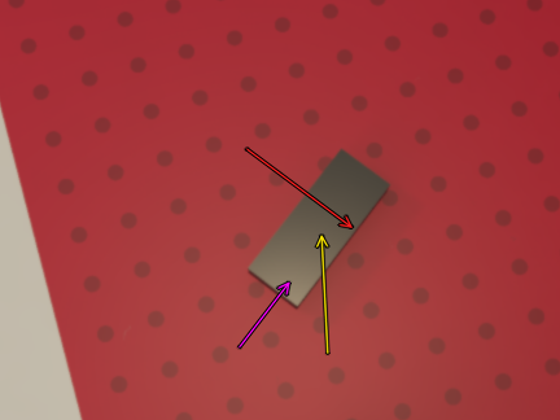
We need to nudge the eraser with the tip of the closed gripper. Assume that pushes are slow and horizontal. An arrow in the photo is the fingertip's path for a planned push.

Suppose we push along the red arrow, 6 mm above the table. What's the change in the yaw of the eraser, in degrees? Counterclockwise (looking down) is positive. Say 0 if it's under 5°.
-42

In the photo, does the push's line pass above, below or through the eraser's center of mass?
Above it

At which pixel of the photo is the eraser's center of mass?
[318, 229]

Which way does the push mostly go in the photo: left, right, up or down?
right
